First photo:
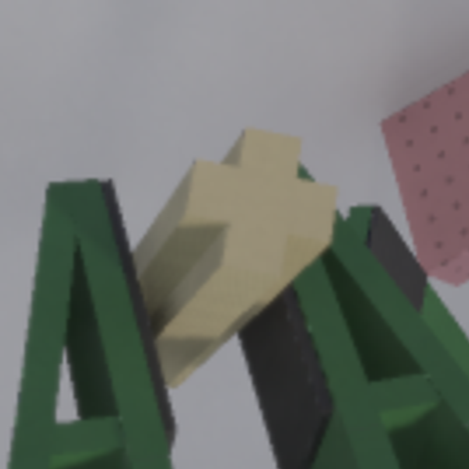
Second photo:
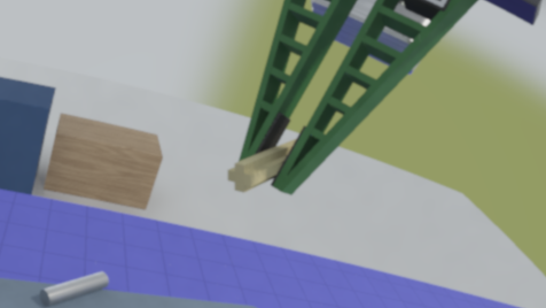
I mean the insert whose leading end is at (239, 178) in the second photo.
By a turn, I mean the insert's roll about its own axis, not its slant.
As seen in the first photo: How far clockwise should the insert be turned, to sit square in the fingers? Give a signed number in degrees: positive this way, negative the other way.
-18
